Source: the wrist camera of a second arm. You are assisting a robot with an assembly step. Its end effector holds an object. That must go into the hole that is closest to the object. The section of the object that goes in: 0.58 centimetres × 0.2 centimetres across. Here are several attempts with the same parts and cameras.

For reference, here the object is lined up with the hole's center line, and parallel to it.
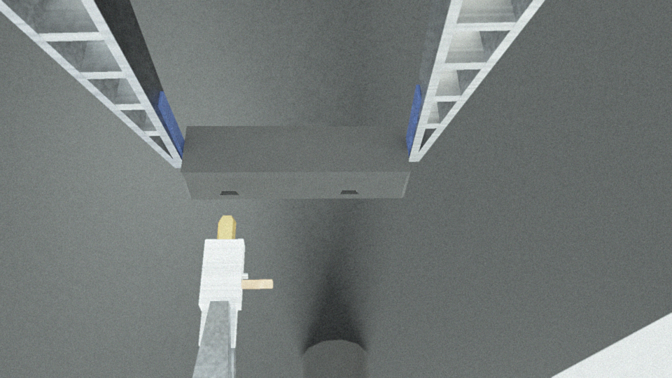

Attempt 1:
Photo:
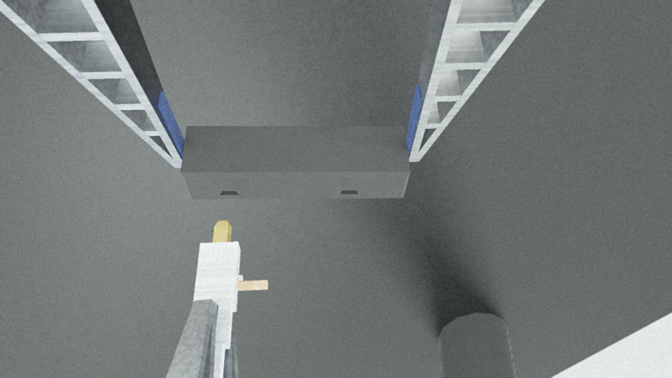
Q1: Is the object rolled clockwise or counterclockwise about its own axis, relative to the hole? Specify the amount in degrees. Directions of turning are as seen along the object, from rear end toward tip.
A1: Counterclockwise, 3°
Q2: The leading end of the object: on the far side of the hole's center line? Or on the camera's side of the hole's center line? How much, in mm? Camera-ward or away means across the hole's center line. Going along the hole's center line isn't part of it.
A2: Far side, 1.9 mm
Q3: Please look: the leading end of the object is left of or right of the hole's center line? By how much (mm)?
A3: Left, 1.3 mm
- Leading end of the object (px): (222, 221)
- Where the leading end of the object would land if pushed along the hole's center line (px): (225, 196)
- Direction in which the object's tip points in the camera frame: [-0.05, -0.79, 0.61]

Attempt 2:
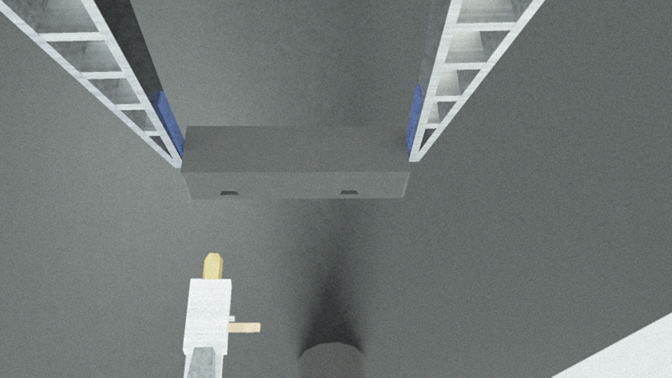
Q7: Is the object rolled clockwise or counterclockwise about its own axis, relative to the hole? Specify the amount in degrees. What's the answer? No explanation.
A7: Clockwise, 3°
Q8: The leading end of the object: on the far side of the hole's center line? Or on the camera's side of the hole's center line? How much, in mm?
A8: Far side, 1.7 mm
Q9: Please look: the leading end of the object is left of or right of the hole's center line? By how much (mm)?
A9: Left, 3.3 mm
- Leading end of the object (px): (214, 254)
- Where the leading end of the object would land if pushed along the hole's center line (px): (219, 195)
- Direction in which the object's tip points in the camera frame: [-0.04, -0.84, 0.54]

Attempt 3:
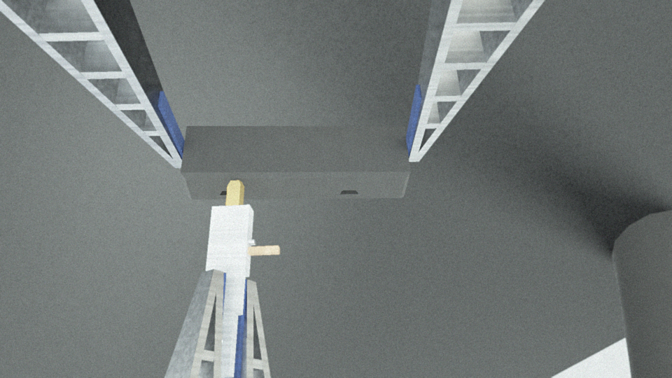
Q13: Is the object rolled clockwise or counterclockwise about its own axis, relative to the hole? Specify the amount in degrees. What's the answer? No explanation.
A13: Counterclockwise, 9°
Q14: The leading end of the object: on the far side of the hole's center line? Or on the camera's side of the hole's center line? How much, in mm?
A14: Camera's side, 9.9 mm
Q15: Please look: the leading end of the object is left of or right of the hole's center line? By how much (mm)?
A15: Right, 1.7 mm
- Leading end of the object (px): (235, 181)
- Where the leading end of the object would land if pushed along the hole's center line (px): (235, 177)
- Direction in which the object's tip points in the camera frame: [0.00, -0.90, 0.43]

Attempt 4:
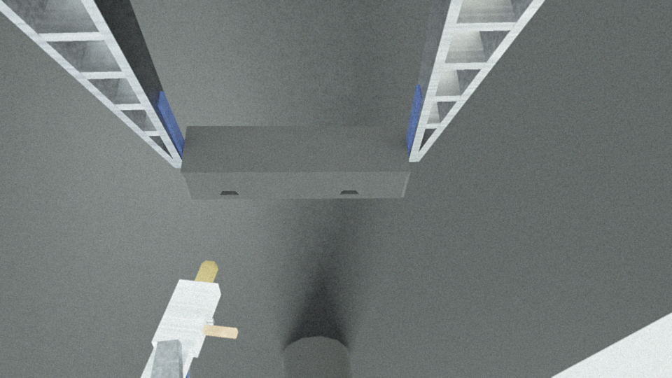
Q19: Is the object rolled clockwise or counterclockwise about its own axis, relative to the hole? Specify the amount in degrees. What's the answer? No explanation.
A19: Counterclockwise, 5°
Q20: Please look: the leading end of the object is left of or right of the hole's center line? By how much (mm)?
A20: Left, 4.2 mm
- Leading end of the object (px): (210, 262)
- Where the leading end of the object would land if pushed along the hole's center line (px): (216, 193)
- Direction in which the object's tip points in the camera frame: [0.15, -0.67, 0.73]

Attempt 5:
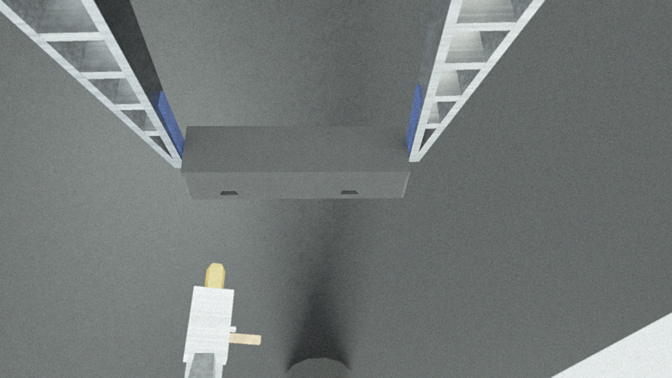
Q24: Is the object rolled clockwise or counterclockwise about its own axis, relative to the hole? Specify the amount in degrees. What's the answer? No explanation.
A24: Clockwise, 12°
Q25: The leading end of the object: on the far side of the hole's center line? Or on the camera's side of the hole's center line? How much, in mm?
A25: Far side, 3.7 mm
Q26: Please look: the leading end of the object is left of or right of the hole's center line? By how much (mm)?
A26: Left, 2.1 mm
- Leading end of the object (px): (216, 264)
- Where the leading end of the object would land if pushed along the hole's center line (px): (222, 198)
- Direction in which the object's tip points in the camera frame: [-0.02, -0.79, 0.61]

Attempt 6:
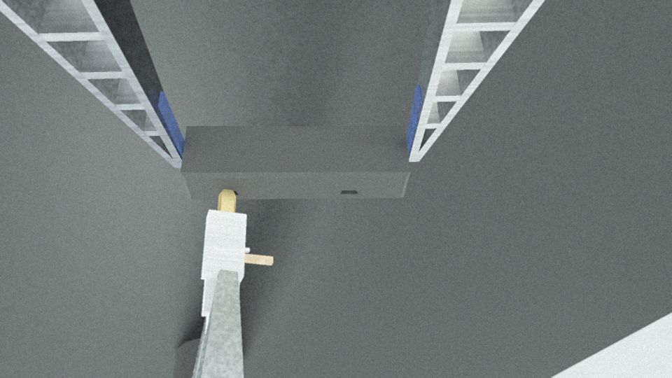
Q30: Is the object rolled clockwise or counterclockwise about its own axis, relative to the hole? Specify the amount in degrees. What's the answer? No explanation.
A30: Clockwise, 17°
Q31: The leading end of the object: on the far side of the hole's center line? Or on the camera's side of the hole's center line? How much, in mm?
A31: Camera's side, 3.0 mm
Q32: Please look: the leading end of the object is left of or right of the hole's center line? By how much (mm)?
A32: Left, 0.4 mm
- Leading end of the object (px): (228, 190)
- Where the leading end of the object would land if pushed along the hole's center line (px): (228, 188)
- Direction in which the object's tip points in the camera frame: [-0.05, -0.84, 0.54]

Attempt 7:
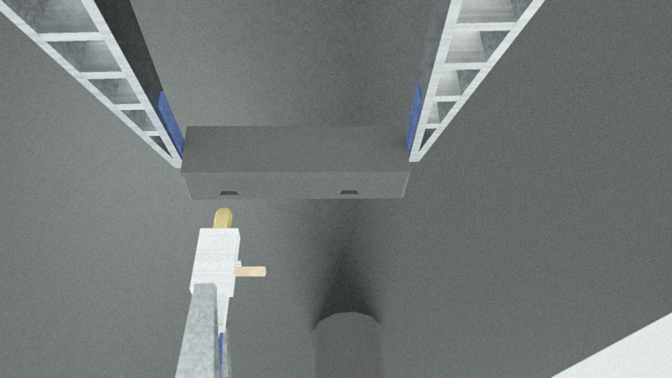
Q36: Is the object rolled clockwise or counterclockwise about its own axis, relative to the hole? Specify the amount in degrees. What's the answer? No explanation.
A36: Counterclockwise, 2°
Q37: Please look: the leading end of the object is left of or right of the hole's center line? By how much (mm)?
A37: Left, 1.3 mm
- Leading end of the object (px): (224, 209)
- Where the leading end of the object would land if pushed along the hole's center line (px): (225, 193)
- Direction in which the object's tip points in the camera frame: [-0.01, -0.77, 0.64]
